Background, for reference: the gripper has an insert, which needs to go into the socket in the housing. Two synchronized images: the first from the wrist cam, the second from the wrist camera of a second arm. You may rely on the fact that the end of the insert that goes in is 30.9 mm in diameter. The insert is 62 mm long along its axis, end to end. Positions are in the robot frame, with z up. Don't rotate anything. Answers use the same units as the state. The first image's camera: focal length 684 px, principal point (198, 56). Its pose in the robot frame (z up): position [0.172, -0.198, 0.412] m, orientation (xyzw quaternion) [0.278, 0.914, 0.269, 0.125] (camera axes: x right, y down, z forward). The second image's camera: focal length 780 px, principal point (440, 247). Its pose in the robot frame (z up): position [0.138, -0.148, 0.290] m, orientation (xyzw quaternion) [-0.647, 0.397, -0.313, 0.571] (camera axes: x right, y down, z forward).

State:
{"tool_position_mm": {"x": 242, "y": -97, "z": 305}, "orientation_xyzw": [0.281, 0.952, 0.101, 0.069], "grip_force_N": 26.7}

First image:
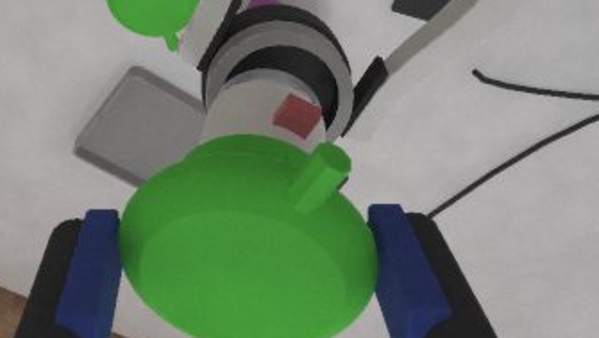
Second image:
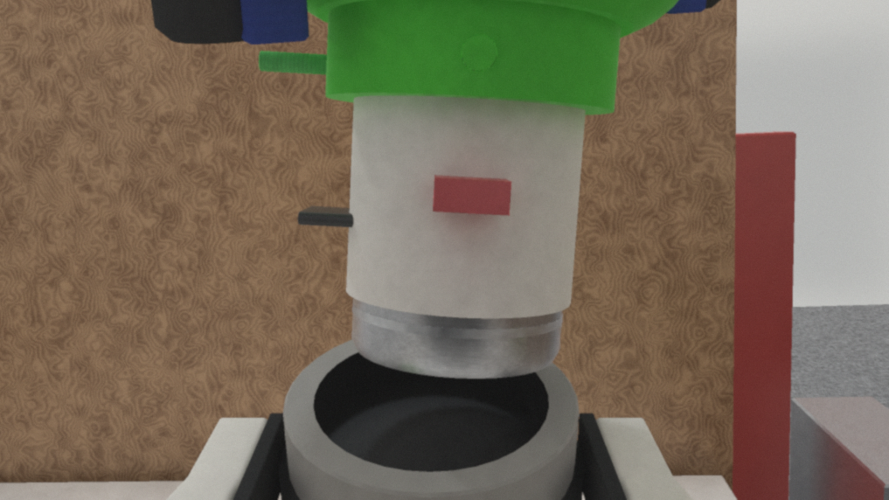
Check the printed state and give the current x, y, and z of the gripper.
{"x": 242, "y": -97, "z": 305}

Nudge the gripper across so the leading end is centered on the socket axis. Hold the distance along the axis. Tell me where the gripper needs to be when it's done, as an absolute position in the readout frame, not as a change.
{"x": 239, "y": -95, "z": 305}
